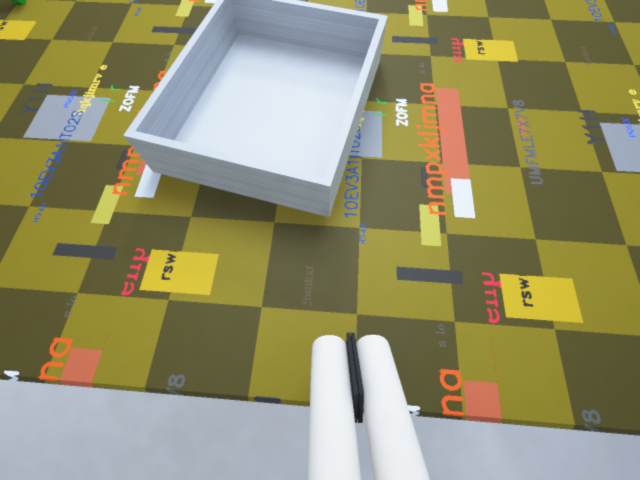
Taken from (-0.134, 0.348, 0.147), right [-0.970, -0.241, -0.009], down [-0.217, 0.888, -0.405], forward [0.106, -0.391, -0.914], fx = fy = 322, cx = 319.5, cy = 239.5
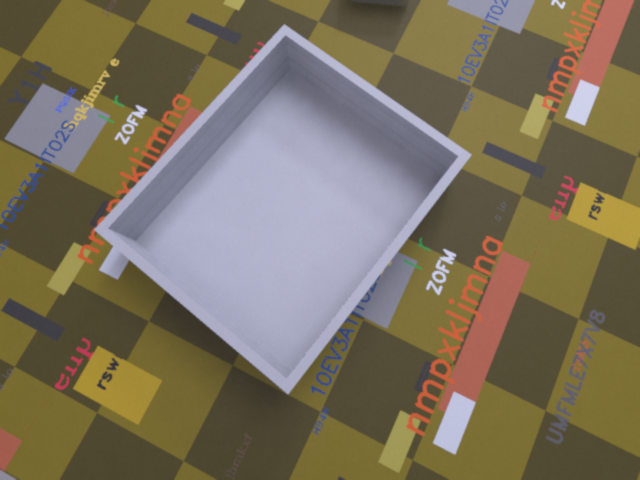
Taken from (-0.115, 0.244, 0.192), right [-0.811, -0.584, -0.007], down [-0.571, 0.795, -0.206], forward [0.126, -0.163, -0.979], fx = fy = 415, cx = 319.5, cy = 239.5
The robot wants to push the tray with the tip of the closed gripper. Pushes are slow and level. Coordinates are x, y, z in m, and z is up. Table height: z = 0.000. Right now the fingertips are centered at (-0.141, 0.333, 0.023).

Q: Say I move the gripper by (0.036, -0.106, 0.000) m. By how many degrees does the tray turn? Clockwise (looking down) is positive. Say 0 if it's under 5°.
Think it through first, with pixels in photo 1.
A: The push goes from (350, 344) to (323, 115).
In photo 1, it goes mostly up.
The center of mass is at (273, 99). Projected to the push's height, it's at (270, 78).
The push's line passes right of the center of mass.
Pushing up, right of the center of mass, turns it counterclockwise.
Answer: -13
